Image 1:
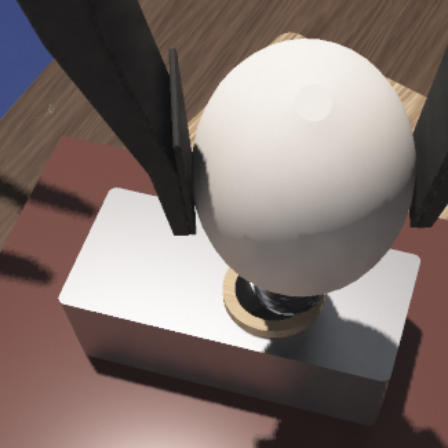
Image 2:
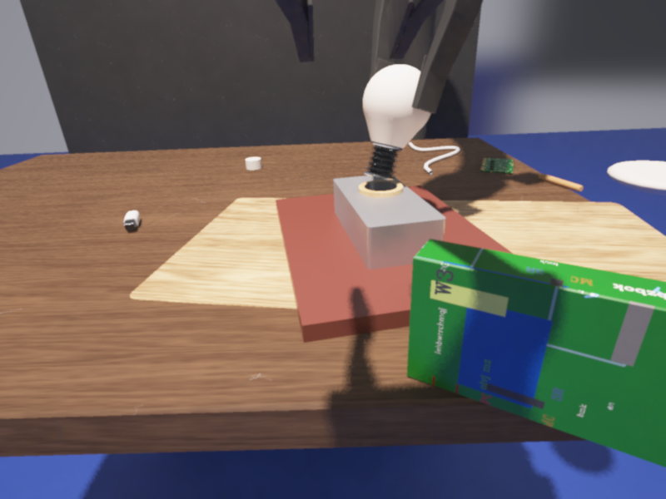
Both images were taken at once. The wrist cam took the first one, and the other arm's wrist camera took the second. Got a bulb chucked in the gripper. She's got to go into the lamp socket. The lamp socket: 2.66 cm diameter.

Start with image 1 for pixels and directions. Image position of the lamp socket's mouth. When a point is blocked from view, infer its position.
[273, 287]

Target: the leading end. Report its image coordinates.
[288, 279]

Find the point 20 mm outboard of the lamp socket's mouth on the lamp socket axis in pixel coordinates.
[273, 243]

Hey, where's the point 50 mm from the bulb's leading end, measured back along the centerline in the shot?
[300, 196]

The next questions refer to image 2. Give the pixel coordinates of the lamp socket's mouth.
[380, 186]

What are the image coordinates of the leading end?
[379, 177]

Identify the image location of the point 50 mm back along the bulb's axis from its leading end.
[395, 113]

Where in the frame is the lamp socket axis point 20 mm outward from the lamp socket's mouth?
[381, 161]

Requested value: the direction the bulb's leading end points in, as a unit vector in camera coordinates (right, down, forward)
[-0.21, 0.94, 0.27]

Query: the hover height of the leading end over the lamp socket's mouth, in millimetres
6.1 mm

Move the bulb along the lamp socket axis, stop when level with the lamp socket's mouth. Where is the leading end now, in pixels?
[379, 184]

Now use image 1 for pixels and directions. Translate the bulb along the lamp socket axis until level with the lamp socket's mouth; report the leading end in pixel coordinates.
[288, 291]

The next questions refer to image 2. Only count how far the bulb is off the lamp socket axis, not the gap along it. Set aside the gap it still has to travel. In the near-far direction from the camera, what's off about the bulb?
It's too far from the camera.

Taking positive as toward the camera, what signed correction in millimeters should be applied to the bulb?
+5.0 mm

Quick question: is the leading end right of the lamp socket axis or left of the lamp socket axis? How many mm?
Left, 1.4 mm

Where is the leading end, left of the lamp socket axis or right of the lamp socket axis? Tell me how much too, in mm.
Left, 1.4 mm

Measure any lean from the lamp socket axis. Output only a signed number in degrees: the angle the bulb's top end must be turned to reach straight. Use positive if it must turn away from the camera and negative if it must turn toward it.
-12

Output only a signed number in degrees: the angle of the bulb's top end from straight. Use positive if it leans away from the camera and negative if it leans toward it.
12

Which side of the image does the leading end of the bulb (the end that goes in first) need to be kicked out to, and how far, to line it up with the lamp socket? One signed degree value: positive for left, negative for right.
-13°

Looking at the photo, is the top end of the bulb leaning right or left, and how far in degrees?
Right, 13°

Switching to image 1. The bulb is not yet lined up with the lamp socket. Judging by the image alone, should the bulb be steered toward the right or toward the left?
Toward the left
